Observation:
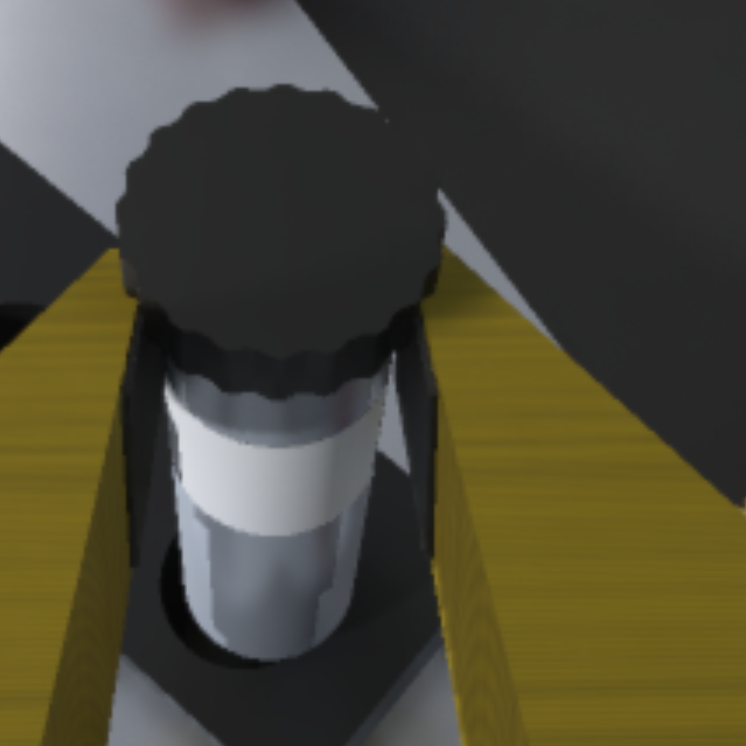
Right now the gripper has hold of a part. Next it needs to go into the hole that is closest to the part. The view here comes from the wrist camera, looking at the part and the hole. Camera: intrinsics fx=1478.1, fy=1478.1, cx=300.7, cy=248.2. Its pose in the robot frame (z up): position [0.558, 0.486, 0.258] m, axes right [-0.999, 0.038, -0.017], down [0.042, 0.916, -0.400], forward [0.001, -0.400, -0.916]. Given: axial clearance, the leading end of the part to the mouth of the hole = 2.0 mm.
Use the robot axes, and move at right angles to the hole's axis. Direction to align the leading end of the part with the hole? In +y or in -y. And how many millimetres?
0 mm
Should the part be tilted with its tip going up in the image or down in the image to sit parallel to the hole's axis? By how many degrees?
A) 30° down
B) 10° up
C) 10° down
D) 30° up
B
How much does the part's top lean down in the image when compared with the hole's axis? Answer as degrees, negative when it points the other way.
-10
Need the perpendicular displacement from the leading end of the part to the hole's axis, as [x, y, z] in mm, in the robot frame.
[3.5, -0.2, 0.0]
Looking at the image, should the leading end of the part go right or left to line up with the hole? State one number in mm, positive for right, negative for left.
-4
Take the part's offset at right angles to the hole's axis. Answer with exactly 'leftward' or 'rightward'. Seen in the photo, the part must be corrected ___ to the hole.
leftward
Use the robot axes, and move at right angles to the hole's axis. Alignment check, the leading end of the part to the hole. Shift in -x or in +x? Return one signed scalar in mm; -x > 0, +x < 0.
-4
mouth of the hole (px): (245, 581)
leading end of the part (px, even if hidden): (269, 579)
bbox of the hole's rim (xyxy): [160, 497, 330, 669]
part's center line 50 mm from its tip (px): (274, 422)
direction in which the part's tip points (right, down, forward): [-0.03, 0.55, 0.84]
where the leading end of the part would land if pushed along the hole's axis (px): (269, 581)
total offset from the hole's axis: 4 mm
